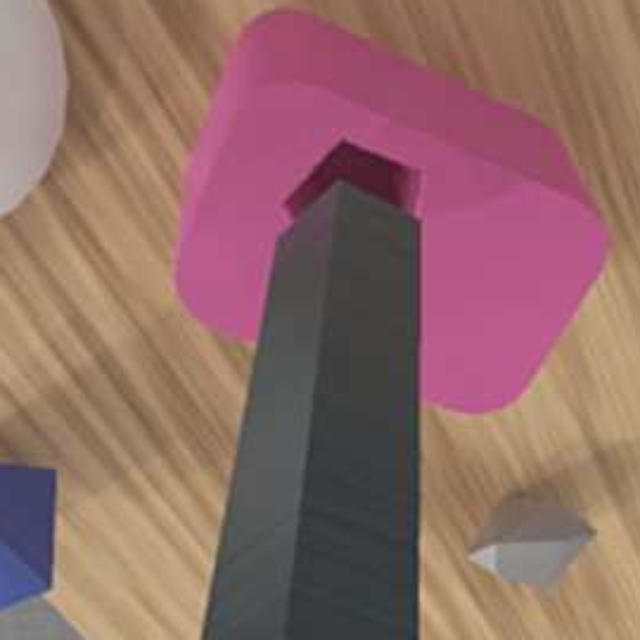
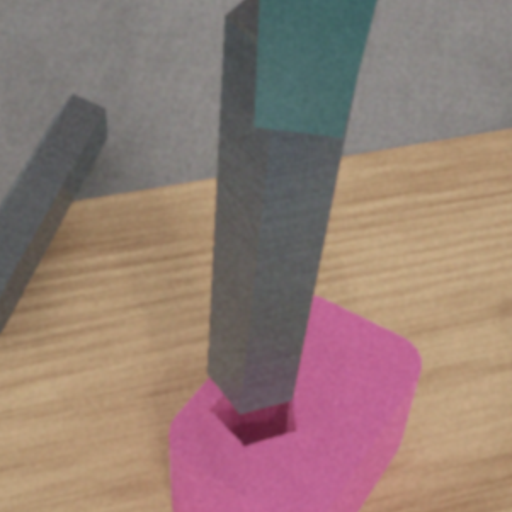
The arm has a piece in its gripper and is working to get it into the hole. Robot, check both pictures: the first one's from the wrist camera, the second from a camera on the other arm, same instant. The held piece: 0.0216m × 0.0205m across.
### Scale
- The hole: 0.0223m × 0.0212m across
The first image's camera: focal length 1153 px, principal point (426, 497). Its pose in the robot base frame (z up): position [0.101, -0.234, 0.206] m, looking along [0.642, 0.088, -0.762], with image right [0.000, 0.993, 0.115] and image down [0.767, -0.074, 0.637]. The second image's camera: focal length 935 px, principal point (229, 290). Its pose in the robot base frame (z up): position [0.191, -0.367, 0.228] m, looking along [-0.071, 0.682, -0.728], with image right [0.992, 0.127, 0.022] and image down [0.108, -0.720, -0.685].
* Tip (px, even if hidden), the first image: (353, 247)
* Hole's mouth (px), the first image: (357, 209)
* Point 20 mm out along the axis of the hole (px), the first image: (367, 270)
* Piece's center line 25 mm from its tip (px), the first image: (344, 343)
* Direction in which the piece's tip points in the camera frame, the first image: [0.00, -0.67, 0.74]
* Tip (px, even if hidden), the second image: (253, 376)
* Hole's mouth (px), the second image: (256, 408)
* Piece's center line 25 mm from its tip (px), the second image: (261, 317)
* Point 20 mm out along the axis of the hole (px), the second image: (260, 358)
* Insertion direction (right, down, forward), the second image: [-0.02, 0.69, 0.73]
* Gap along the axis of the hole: 15.0 mm
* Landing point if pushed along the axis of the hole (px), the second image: (251, 412)
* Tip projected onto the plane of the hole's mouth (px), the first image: (347, 203)

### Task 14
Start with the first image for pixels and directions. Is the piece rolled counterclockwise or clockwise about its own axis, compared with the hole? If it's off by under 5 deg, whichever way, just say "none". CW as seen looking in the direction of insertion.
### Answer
none

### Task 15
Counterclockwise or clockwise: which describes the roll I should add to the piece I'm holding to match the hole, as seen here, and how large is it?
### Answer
Counterclockwise, 2.0°.

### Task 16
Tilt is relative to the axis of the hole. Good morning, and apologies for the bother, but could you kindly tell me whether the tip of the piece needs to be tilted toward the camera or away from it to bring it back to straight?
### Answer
Away

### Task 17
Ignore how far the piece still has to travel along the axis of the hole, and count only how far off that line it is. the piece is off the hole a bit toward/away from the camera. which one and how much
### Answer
toward, 1.3 mm

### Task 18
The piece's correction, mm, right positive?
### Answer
1.5 mm

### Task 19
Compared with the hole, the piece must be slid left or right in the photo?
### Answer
Right

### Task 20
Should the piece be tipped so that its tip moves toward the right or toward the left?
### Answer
Its tip should move toward the left.

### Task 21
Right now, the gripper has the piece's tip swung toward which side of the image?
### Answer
Right
